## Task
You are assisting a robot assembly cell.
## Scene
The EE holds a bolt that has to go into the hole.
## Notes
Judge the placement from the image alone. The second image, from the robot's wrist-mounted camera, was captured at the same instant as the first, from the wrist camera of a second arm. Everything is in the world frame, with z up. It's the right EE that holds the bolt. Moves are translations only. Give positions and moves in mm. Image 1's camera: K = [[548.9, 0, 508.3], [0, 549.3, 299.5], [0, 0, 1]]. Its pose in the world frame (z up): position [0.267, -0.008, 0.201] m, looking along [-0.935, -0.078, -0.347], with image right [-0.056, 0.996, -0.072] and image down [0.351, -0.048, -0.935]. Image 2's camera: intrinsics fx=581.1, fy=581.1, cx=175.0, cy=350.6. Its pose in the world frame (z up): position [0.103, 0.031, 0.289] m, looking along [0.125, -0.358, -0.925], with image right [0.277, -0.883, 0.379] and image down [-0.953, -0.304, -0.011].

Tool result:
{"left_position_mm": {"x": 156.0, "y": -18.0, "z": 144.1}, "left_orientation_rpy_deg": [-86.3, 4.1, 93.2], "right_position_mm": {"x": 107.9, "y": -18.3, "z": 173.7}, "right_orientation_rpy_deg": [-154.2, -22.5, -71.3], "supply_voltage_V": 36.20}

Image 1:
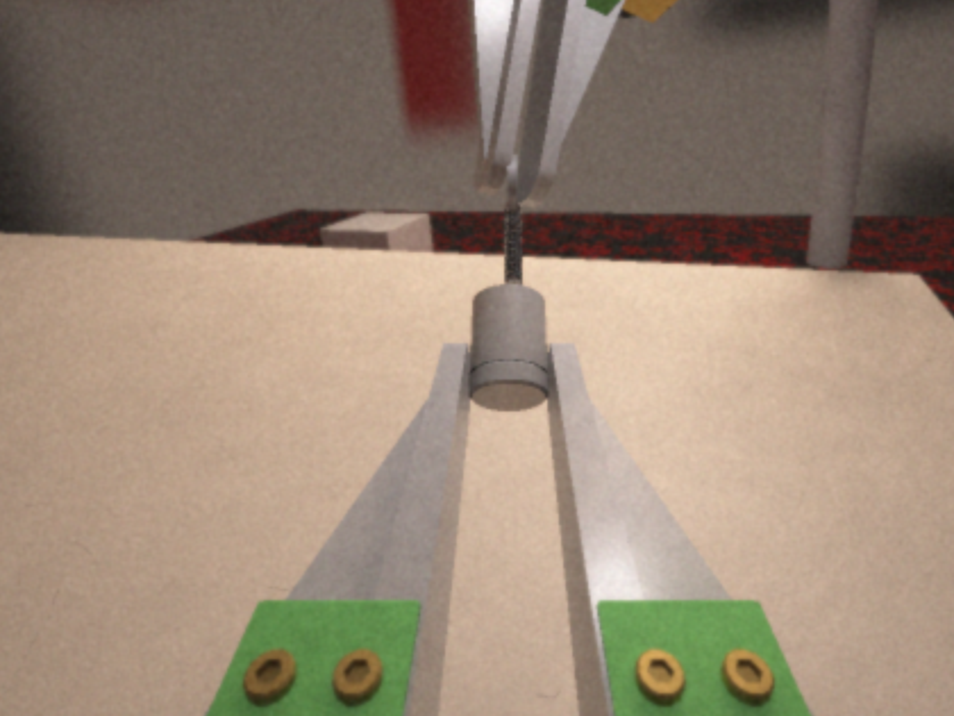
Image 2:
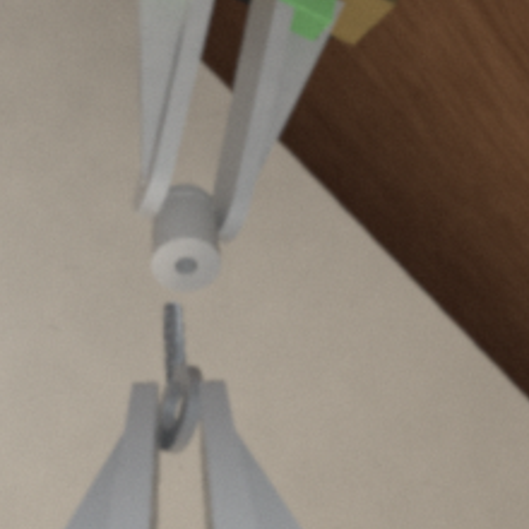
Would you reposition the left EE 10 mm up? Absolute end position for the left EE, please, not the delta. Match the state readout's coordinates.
{"x": 156.0, "y": -18.0, "z": 154.1}
